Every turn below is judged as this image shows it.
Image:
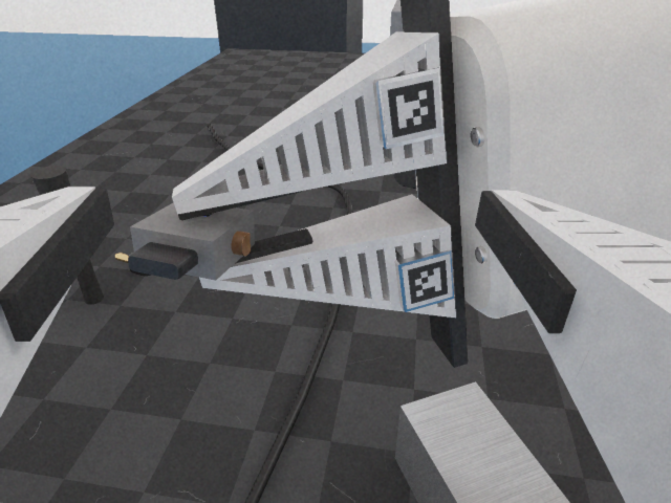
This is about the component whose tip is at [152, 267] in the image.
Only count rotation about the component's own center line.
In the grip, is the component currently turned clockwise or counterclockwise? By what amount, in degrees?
10.8° clockwise
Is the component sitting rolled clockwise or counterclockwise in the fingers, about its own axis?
clockwise
